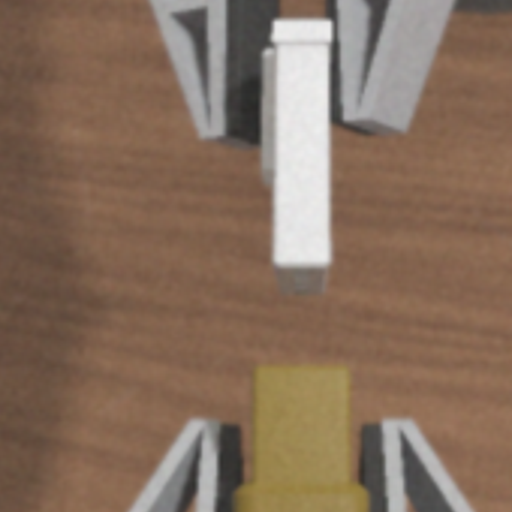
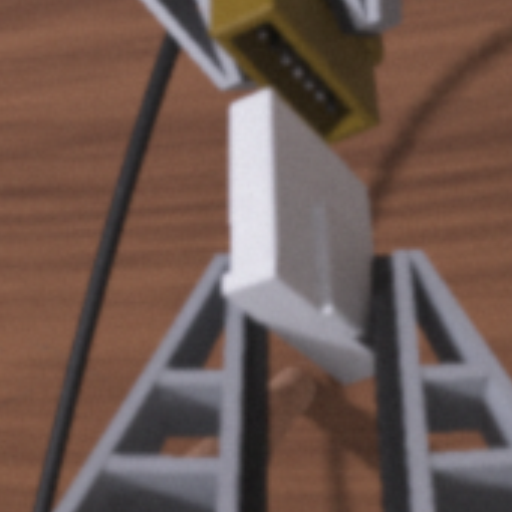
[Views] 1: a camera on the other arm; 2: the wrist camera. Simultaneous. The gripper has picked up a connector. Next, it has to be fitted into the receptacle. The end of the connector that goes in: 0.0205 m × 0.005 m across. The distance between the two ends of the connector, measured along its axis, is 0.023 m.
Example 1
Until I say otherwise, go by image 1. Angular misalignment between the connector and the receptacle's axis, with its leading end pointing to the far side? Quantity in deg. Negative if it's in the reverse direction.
0

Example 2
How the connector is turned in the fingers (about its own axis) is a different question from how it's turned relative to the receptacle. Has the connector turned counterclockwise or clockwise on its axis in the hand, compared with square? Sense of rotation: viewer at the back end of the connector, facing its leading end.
Counterclockwise

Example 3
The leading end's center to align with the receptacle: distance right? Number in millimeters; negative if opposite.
0.0

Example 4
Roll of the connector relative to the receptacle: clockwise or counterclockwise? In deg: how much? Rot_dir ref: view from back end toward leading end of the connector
0 deg
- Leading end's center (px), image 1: [301, 281]
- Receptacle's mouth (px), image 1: [301, 374]
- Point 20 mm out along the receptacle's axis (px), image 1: [301, 177]
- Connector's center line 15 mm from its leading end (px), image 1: [301, 136]
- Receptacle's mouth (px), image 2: [298, 83]
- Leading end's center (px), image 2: [301, 147]
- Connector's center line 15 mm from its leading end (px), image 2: [308, 262]
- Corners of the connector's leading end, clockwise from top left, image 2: [229, 103], [270, 85], [368, 186], [330, 201]
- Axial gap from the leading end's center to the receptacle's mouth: 9.3 mm
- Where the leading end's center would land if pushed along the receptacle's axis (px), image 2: [298, 83]
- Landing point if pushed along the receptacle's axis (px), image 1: [301, 374]

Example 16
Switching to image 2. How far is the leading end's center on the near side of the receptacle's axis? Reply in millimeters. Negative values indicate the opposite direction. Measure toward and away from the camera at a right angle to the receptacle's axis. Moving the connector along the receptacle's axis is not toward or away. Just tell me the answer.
0.0
